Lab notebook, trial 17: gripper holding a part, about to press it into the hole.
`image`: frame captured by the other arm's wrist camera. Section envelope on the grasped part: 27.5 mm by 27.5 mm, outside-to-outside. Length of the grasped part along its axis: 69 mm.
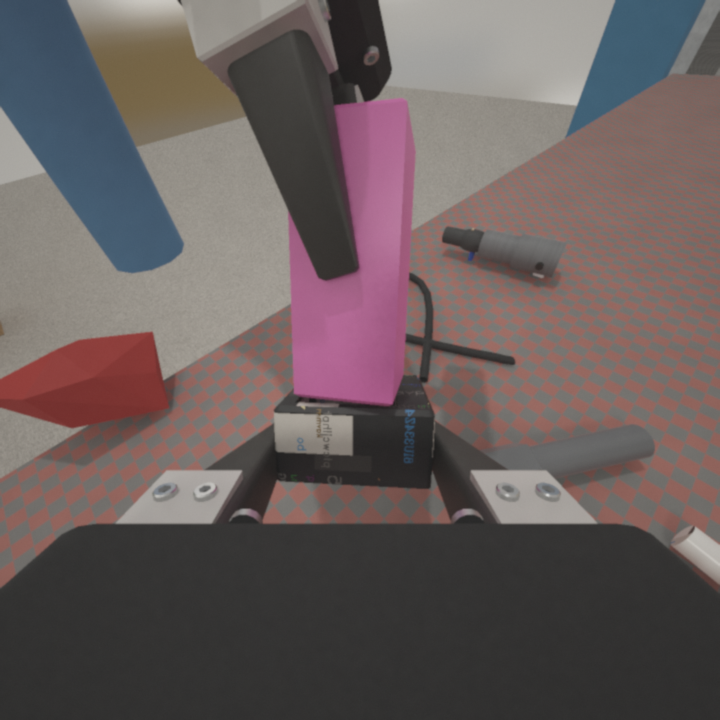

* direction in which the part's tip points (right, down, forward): [-0.02, 0.97, 0.25]
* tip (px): (354, 386)
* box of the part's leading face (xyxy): [299, 372, 399, 406]
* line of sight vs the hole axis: 73.1°
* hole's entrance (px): (350, 389)
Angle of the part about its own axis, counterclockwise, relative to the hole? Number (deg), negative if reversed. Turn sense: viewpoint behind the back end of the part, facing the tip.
-9.2
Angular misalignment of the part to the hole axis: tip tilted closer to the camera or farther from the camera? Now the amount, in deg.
farther, 2.6°
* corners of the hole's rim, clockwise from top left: (315, 376), (394, 378), (397, 405), (294, 402)
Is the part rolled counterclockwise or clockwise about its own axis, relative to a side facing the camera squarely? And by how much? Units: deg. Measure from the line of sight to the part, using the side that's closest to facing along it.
clockwise, 14.0°
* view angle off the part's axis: 70.9°
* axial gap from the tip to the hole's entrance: 2 mm
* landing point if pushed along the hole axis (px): (354, 394)
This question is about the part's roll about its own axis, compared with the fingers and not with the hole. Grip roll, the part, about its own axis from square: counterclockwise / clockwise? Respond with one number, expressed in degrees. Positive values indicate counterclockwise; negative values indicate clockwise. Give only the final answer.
0.0
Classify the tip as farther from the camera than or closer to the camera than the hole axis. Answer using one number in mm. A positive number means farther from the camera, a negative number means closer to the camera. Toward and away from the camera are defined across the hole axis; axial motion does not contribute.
-5
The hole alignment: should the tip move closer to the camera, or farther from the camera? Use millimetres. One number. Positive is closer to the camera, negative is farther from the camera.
-5
